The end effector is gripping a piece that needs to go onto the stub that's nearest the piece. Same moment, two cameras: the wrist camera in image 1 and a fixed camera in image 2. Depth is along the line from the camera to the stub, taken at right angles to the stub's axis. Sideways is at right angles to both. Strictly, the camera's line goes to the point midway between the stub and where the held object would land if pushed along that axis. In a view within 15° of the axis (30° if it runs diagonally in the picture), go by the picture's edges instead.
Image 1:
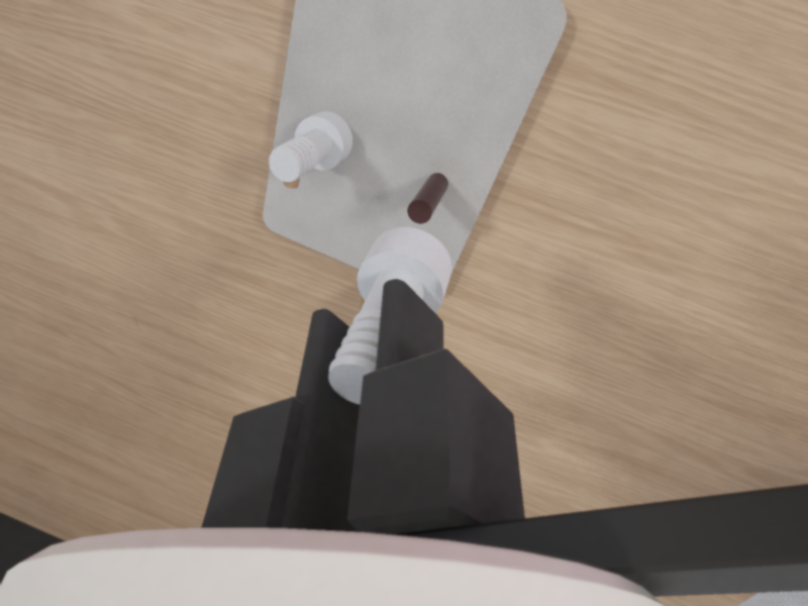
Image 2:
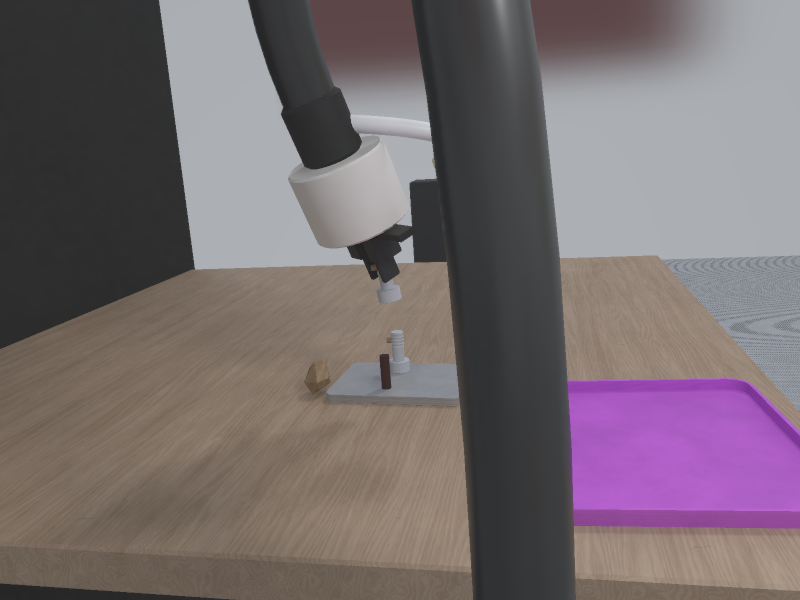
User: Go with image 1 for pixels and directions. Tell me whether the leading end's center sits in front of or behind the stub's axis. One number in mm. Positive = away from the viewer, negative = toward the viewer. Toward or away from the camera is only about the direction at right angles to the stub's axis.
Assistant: -12.1

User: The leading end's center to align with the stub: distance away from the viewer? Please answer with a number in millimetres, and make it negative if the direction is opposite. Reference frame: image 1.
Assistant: 12.1

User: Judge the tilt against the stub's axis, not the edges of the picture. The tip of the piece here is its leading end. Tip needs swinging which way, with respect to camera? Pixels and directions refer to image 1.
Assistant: Away from the camera.

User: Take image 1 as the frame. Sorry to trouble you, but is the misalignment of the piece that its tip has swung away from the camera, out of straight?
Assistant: No
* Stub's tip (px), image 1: (419, 212)
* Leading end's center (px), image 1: (411, 262)
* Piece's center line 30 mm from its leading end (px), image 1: (372, 352)
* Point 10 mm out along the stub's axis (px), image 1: (412, 223)
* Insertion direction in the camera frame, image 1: [0.26, -0.52, 0.81]
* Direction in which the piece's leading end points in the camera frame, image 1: [0.26, -0.64, 0.73]
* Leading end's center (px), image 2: (390, 300)
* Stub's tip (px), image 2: (384, 355)
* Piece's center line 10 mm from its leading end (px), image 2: (387, 288)
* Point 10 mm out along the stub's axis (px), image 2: (383, 344)
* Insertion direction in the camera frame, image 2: [0.07, 0.97, 0.23]
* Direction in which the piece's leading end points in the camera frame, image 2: [0.20, 0.95, 0.23]
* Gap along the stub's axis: 51.5 mm
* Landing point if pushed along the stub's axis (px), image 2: (394, 357)
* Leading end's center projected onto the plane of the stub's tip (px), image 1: (450, 190)
